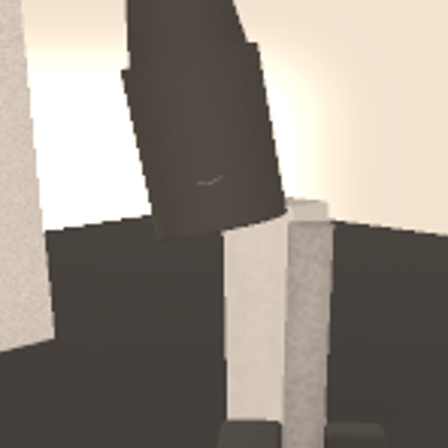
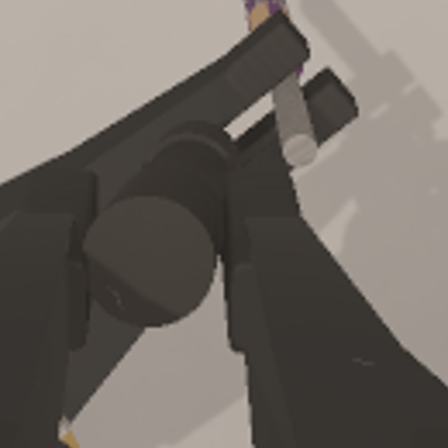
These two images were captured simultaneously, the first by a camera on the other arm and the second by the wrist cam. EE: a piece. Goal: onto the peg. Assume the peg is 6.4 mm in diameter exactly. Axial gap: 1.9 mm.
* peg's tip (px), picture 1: [310, 224]
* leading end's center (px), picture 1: [222, 226]
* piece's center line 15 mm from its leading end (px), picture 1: [196, 97]
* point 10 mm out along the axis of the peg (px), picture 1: [313, 147]
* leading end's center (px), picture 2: [196, 165]
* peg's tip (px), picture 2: [300, 150]
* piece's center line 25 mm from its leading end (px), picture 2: [185, 188]
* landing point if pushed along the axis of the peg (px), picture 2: [196, 161]
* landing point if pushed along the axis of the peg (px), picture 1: [222, 242]
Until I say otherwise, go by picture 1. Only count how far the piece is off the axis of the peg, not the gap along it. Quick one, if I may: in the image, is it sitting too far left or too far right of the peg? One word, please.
left
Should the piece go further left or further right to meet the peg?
right
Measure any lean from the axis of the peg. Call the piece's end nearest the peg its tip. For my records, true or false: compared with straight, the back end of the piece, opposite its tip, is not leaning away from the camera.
False
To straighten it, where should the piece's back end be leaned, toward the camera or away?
It should be leaned toward the camera.
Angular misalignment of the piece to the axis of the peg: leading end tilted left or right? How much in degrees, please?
12 degrees right
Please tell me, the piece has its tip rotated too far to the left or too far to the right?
Too far to the right.
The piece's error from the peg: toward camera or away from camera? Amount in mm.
Toward camera, 15.3 mm.
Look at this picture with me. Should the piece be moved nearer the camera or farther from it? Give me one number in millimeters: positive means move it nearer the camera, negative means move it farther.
-15.3 mm
